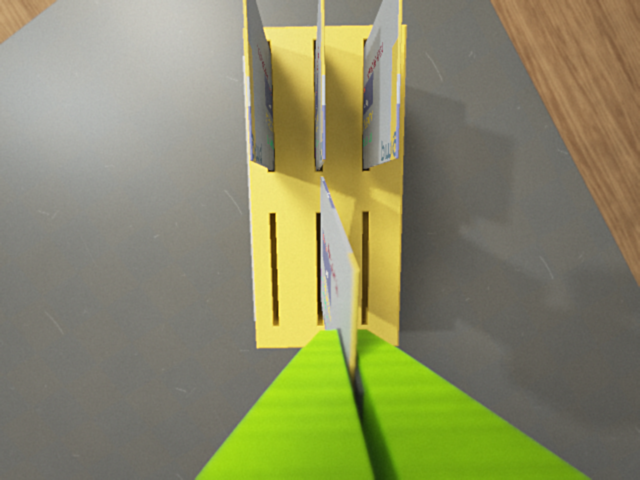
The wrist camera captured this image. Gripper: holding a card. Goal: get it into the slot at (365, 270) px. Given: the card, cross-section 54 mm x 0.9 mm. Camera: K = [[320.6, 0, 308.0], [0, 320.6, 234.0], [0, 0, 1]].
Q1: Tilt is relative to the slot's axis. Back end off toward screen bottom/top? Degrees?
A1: Toward screen bottom, 11°

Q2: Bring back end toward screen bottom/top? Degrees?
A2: Toward screen top, 11°

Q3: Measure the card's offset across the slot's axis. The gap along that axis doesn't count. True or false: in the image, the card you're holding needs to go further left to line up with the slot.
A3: False

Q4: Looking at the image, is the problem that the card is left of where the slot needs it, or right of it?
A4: It's left of it.

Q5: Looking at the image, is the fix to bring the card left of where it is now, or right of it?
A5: The fix is to bring it right.

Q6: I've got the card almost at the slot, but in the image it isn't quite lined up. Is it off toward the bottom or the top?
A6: top

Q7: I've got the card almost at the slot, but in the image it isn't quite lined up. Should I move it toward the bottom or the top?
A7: bottom

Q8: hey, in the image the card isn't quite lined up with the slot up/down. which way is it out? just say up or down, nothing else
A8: up
